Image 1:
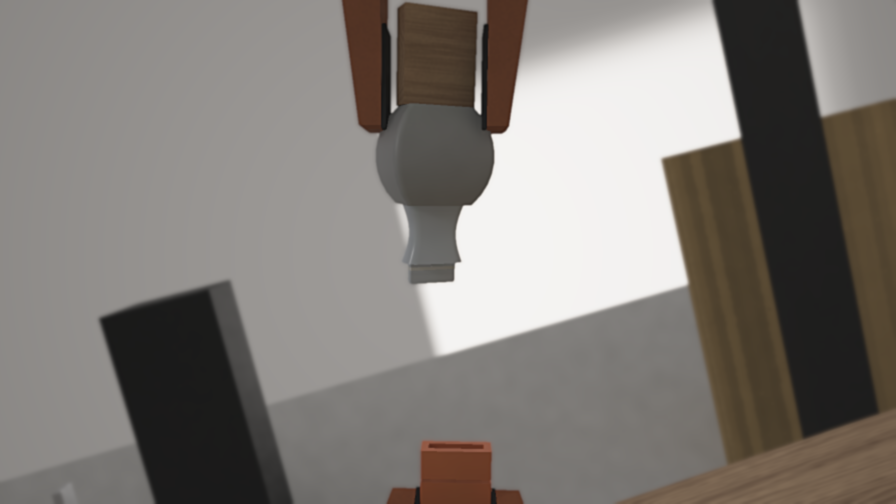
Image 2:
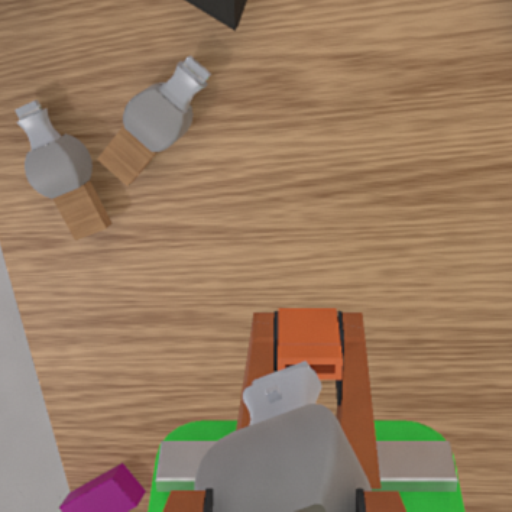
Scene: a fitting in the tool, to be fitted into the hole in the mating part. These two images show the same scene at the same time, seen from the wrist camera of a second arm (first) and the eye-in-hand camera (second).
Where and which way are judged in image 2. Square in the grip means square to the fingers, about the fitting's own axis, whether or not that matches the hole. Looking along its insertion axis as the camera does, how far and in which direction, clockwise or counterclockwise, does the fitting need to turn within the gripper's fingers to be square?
It needs to turn 24° clockwise in the fingers.

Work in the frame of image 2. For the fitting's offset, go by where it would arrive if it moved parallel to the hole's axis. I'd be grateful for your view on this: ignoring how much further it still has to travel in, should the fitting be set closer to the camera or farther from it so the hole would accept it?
farther

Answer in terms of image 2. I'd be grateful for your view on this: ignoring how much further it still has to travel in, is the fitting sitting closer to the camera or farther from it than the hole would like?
closer

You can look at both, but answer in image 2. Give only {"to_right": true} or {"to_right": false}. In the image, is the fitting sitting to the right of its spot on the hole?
{"to_right": false}

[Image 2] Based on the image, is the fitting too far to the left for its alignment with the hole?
Yes

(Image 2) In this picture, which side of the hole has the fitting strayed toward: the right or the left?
It has strayed toward the left.

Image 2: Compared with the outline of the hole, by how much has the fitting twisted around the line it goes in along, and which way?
Anticlockwise, 24°.

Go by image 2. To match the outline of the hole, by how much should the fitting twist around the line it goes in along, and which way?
Clockwise, 24°.

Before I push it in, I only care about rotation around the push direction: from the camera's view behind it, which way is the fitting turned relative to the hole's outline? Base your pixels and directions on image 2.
Counterclockwise

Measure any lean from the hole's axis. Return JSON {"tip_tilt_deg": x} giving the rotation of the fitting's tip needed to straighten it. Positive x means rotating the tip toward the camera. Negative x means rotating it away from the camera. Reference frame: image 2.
{"tip_tilt_deg": -4}

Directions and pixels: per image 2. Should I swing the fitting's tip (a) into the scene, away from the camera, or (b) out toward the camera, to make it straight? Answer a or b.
a

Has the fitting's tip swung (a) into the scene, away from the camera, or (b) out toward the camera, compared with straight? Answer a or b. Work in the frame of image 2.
b
